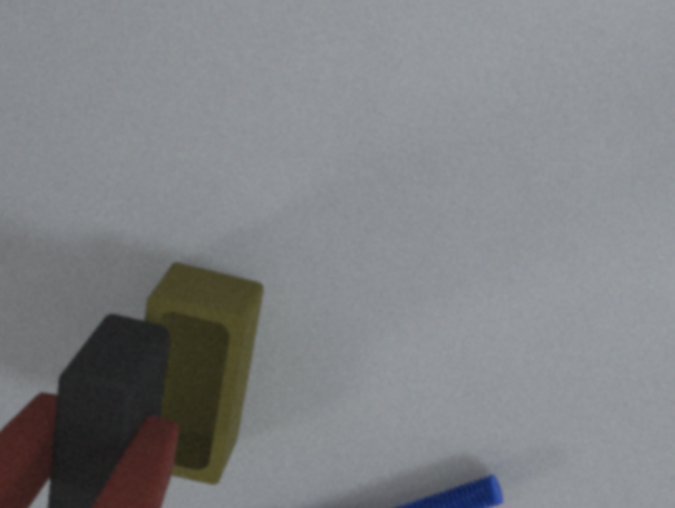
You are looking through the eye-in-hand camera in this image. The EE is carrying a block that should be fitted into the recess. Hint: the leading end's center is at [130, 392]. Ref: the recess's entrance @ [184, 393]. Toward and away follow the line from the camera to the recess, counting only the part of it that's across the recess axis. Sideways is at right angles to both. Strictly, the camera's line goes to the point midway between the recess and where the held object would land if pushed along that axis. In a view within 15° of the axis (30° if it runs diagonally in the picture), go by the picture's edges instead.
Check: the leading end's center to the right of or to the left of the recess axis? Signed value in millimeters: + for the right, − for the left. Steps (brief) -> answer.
Leading end at [130, 392], recess at [184, 393]
Gap along the axis ≈ 1.9 mm
Pushed straight in, it lands at [133, 386]
Its miss has a component of 47.7 px to the left
Scale that way ≈ 6.39 px/mm
Offset = 47.7 / 6.39 = 7.5 mm
=> -7.5

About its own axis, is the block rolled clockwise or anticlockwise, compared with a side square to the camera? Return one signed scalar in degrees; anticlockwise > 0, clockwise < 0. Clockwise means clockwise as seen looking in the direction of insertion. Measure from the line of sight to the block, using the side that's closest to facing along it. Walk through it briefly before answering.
Across its leading end, its midline runs from [102, 385] to [157, 398]
Square to the camera, that would run from [105, 377] to [154, 405]
So it's rolled about 21° anticlockwise
=> 21

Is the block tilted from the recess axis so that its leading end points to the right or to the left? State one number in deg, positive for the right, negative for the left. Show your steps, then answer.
Leading end at [130, 392]
20 mm back along its center line: [88, 457]
If it were straight, that would be at [88, 456]
The difference has a component of 0.8 px to the right
At about 7.2 px/mm, that's 0.8 / 7.2 = 0.1 mm
Its rear end leans asin(0.1 / 20) = 0° that way
=> 0
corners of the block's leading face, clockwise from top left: [110, 314], [166, 328], [148, 463], [95, 452]
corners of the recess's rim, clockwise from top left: [160, 308], [231, 325], [207, 472], [140, 458]
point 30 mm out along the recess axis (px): [128, 495]
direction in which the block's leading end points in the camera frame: [0.00, -0.48, 0.88]
